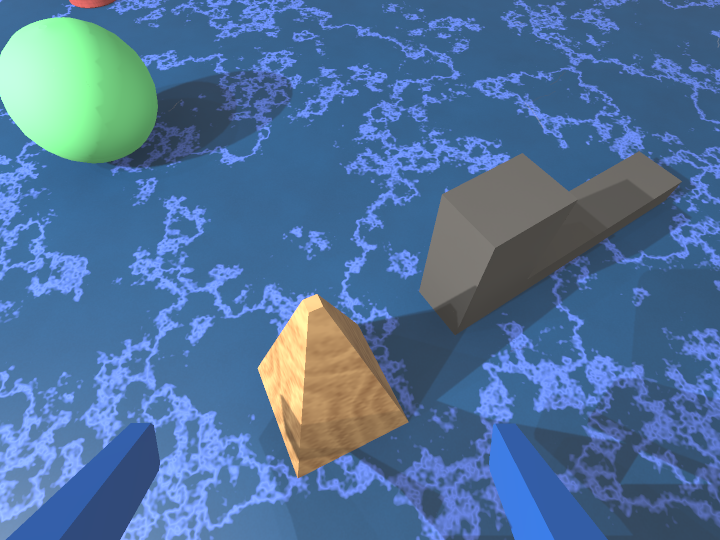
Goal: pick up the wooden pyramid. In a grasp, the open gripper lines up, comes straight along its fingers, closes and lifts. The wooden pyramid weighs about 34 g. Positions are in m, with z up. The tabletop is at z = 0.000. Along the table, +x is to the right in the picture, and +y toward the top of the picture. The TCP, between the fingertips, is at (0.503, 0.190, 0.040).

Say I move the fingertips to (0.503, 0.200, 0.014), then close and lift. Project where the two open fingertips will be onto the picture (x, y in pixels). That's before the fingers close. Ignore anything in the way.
(195, 428) and (468, 428)

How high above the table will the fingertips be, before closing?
0.014 m

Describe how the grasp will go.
It slips out as the fingers close.

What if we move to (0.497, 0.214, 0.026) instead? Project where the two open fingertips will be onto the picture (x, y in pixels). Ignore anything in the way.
(174, 376) and (451, 376)

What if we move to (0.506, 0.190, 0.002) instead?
(206, 464) and (470, 464)

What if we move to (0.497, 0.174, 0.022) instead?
(146, 513) and (463, 513)
